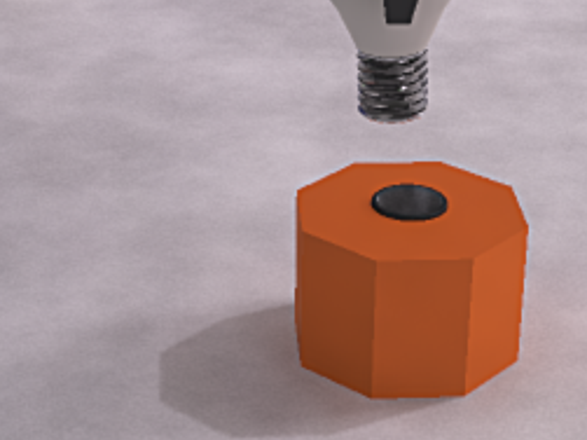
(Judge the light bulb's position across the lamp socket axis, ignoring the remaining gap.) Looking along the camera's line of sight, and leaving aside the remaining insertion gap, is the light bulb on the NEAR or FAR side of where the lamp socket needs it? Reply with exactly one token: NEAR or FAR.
NEAR
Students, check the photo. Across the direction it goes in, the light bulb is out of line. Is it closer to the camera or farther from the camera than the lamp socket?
Closer
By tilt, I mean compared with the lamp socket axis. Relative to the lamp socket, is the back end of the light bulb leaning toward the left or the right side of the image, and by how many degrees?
Toward the left side, 3 degrees
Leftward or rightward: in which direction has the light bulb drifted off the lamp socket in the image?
Leftward
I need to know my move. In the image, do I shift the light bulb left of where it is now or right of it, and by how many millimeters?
Right of it, 4.3 mm
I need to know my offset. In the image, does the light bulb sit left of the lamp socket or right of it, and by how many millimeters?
Left of it, 4.3 mm
